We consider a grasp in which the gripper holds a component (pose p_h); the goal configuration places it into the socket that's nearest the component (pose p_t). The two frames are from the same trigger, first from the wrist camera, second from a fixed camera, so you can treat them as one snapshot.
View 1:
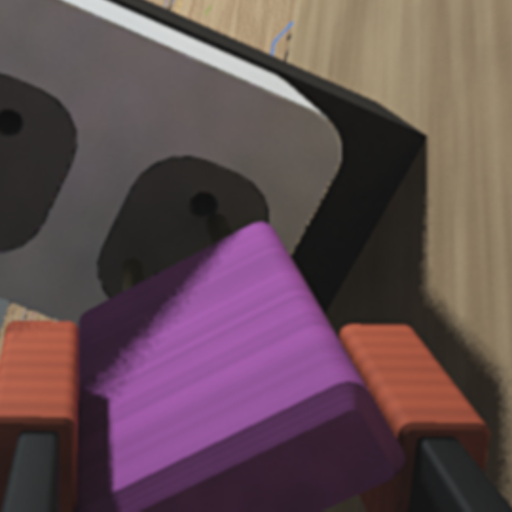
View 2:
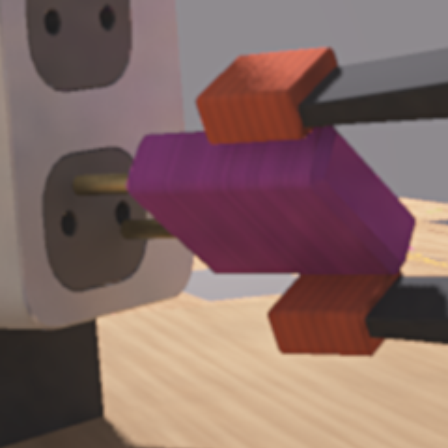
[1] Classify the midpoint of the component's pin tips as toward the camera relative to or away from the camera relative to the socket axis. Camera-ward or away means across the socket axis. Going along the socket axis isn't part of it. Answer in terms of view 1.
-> toward

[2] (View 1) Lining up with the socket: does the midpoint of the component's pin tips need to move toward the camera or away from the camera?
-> away

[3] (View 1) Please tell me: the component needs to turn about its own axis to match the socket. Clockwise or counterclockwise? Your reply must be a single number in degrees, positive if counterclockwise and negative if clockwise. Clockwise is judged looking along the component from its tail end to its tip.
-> 35.6

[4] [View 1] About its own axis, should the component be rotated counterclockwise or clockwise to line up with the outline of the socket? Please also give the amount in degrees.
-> counterclockwise, 35.6°

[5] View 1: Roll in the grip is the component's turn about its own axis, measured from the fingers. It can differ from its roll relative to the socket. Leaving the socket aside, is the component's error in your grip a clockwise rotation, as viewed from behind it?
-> No

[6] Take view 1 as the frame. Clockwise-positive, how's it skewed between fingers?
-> -30.8°

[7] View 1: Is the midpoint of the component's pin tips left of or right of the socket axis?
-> left

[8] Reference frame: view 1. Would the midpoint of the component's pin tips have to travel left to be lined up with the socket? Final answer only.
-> no
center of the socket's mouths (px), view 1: (182,245)
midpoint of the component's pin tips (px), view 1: (173,244)
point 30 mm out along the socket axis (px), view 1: (208,335)
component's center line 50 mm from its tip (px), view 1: (221,429)
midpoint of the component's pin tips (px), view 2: (101,208)
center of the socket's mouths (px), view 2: (96,218)
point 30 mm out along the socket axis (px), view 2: (220,215)
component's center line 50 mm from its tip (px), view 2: (316,201)
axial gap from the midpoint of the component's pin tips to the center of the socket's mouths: 1.5 mm
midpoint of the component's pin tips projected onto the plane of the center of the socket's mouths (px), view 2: (95,208)
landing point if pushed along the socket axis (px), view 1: (172,241)

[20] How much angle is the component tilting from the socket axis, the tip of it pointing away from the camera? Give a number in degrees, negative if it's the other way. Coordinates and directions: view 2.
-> 0.0
